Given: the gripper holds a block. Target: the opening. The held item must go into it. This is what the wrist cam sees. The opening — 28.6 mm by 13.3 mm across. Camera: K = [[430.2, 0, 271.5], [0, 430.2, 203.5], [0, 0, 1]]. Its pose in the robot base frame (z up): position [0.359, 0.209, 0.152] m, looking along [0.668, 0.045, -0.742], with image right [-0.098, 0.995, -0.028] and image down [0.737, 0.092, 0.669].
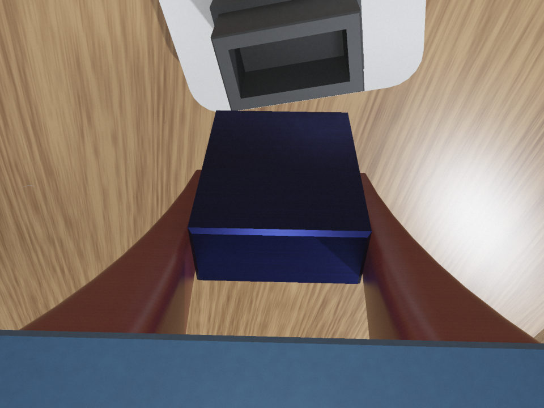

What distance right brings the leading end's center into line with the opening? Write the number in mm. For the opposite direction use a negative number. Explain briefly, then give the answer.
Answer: Leading end at [281, 135], opening at [290, 65]
Gap along the axis ≈ 20.9 mm
Pushed straight in, it lands at [282, 90]
Its miss has a component of 8.0 px left
Scale that way ≈ 3.94 px/mm
Offset = 8.0 / 3.94 = 2.0 mm
=> 2.0

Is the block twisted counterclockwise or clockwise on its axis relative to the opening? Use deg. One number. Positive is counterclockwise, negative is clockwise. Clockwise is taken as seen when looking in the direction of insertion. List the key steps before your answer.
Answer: Across its leading end, its midline runs from [221, 133] to [341, 136]
Matched to the opening, that would run from [223, 143] to [341, 126]
So it's rolled about 11° clockwise
=> -11

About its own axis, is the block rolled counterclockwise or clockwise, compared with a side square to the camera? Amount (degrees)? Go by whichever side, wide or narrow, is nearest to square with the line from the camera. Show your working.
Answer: Across its leading end, its midline runs from [221, 133] to [341, 136]
Square to the camera, that would run from [221, 133] to [341, 136]
So it's rolled about 0°
=> 0°

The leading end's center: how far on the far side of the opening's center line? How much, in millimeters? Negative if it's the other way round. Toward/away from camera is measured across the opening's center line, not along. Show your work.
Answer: Leading end at [281, 135], opening at [290, 65]
Gap along the axis ≈ 20.9 mm
Pushed straight in, it lands at [282, 90]
Its miss has a component of 24.6 px farther from the camera
Scale that way ≈ 3.69 px/mm
Offset = 24.6 / 3.69 = 6.7 mm
=> 6.7

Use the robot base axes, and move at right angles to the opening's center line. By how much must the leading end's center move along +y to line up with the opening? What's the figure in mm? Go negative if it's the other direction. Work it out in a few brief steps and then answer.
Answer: Move right ≈ 2.0 mm, along [-0.11, 0.99, 0.00]
Move farther from the camera ≈ -6.7 mm, along [0.99, 0.11, 0.00]
y: 2.0 × 0.99 + -6.7 × 0.11 = 1.2 mm
=> 1.2

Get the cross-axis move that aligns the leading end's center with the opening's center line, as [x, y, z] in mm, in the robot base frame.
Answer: [-6.9, 1.3, 0.0]

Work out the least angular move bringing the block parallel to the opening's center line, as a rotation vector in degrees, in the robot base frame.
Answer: [0, 0, 0]

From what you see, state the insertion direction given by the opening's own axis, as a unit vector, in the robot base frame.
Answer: [0.00, 0.00, -1.00]
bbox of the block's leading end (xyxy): [219, 111, 344, 156]
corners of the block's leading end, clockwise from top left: [219, 111], [344, 113], [338, 156], [223, 154]
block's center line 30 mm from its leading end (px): [279, 231]
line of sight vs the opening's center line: 24°
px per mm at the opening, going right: 4.0
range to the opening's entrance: 11.3 cm
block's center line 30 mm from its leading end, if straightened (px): [279, 231]
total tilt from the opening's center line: 0°
